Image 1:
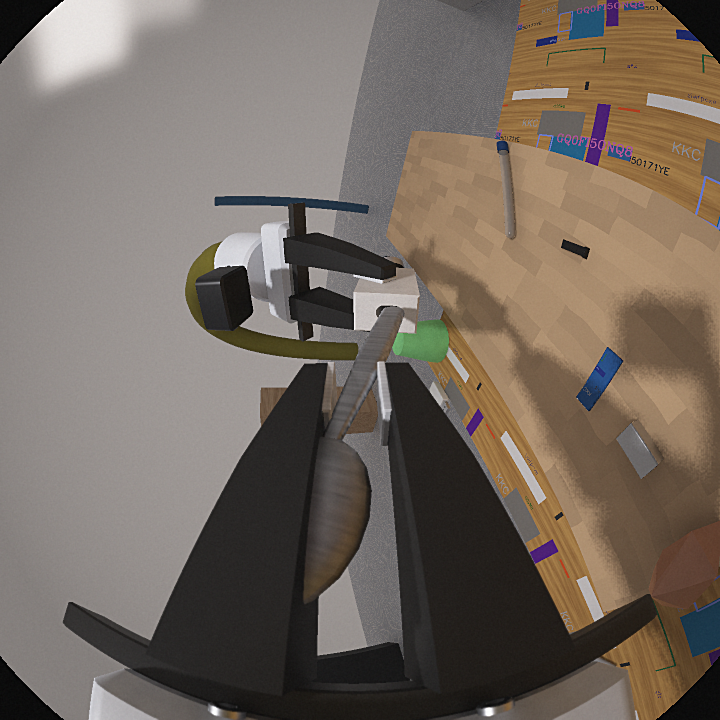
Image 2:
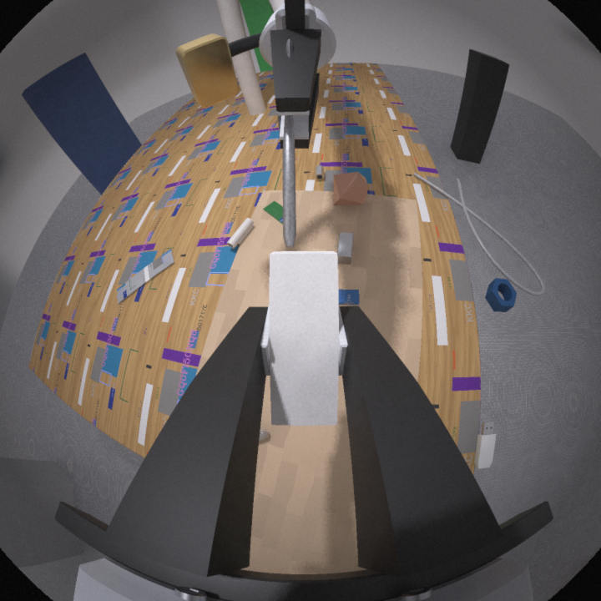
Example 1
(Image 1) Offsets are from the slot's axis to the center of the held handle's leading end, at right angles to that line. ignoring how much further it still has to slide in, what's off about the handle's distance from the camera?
it's too close
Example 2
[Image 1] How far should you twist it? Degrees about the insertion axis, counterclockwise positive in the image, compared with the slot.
-4
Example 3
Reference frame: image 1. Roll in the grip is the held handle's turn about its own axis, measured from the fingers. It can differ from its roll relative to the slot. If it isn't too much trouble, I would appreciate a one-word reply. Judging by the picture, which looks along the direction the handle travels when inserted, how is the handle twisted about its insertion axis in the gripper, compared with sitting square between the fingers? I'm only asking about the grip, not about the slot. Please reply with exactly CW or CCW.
CCW
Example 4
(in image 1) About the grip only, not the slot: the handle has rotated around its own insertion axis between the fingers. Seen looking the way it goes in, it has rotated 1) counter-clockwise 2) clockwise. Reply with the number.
1
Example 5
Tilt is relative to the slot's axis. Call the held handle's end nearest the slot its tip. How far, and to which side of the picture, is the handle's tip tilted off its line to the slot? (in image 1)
9° to the right
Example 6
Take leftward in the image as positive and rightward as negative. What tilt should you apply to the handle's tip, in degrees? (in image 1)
9°
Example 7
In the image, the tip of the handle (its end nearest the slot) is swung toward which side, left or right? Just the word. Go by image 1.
right
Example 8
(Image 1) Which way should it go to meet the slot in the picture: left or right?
Left
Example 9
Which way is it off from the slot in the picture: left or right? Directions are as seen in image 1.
Right
